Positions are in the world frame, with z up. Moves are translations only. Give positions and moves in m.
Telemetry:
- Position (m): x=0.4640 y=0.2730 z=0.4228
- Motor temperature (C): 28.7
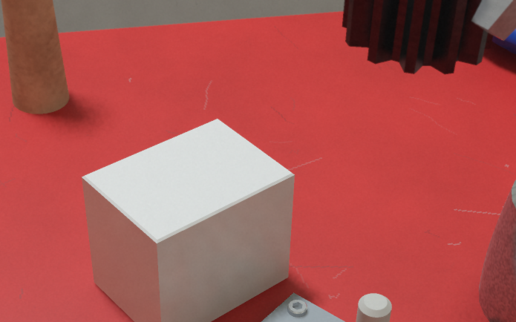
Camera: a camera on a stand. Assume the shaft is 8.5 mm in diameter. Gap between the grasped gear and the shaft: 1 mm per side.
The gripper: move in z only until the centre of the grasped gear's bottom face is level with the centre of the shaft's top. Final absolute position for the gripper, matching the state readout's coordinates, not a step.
x=0.4640 y=0.2730 z=0.3475

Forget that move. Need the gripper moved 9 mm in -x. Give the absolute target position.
x=0.4550 y=0.2730 z=0.4228

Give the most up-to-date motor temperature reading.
28.7 C
